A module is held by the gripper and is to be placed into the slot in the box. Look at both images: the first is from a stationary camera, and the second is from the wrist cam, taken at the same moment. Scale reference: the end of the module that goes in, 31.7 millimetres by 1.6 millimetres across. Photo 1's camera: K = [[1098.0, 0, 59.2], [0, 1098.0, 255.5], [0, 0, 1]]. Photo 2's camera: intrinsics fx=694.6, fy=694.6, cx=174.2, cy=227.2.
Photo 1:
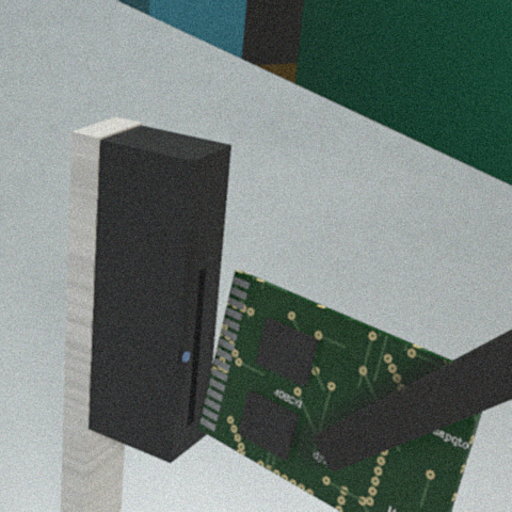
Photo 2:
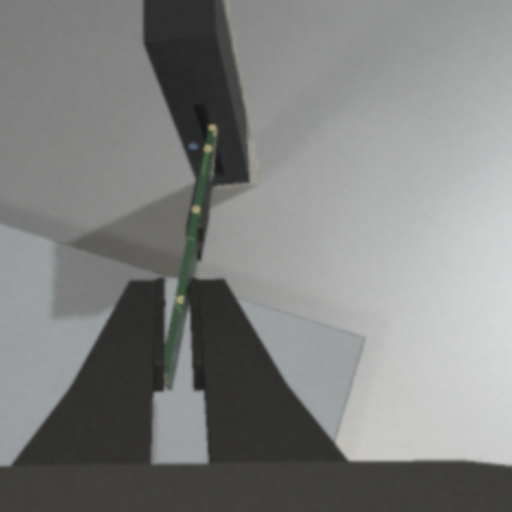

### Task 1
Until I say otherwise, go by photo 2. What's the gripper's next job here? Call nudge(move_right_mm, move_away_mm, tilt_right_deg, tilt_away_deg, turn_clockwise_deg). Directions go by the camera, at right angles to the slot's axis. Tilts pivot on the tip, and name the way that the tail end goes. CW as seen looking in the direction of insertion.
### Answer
nudge(0.1, 1.1, 12, -2, -11)
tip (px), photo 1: (218, 350)
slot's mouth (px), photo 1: (196, 348)
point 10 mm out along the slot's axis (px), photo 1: (243, 365)
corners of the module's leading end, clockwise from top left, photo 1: (234, 270), (239, 269), (202, 427), (197, 428)
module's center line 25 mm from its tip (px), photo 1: (327, 405)
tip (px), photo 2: (210, 158)
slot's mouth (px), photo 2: (210, 143)
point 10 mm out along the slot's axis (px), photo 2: (212, 182)
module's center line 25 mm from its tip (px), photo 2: (190, 262)
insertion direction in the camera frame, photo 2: [-0.01, -0.92, 0.39]
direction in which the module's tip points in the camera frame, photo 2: [0.19, -0.92, 0.34]
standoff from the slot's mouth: 4.5 mm
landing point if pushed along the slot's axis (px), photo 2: (210, 141)
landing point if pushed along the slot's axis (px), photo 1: (197, 343)

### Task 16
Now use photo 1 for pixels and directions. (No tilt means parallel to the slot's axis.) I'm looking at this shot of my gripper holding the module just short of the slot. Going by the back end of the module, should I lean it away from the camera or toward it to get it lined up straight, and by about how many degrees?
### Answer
Away from the camera, 10.3°

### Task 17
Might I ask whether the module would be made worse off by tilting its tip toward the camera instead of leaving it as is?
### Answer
No
